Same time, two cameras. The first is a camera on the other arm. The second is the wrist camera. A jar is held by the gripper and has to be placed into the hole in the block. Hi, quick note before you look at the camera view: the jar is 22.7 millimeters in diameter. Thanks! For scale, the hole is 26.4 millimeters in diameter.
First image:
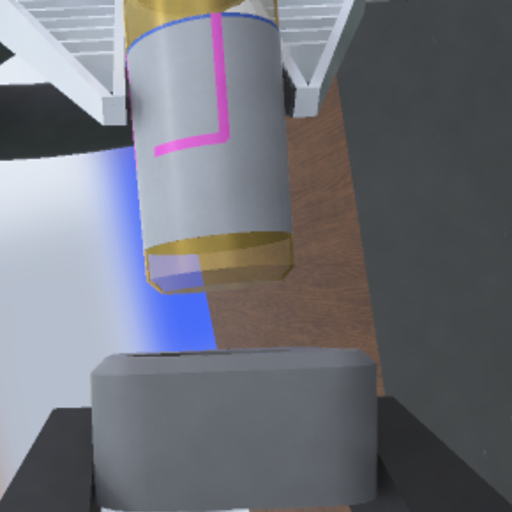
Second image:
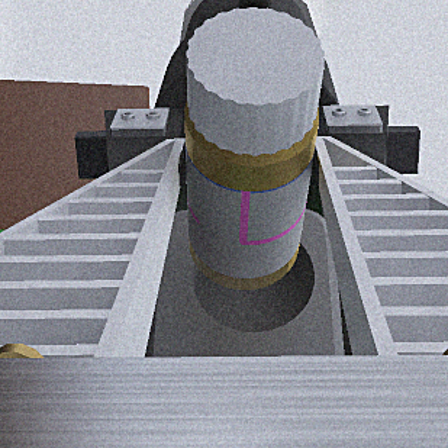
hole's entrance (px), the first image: (208, 353)
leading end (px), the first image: (220, 287)
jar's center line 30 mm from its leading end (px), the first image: (205, 86)
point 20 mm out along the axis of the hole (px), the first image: (205, 224)
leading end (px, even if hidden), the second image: (243, 245)
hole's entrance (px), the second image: (253, 275)
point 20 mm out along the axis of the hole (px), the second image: (252, 224)
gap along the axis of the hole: 10.1 mm
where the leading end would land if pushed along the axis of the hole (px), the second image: (244, 270)
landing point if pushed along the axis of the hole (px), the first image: (222, 352)
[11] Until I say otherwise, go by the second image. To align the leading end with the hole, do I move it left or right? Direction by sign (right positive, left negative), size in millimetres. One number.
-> +1.9
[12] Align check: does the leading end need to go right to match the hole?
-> yes
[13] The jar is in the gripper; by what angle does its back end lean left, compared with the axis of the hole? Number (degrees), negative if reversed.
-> -3
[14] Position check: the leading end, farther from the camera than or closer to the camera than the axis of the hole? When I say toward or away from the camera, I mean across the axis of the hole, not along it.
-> farther
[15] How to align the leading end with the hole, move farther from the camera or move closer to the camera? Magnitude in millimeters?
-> closer, 1.3 mm
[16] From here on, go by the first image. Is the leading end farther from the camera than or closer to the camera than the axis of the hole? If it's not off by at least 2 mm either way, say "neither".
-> neither
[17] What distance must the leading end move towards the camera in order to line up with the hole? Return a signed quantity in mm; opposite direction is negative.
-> -1.0
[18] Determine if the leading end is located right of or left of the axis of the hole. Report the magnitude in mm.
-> right, 2.0 mm
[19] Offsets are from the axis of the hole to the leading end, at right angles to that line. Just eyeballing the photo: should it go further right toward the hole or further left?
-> It should go further left.
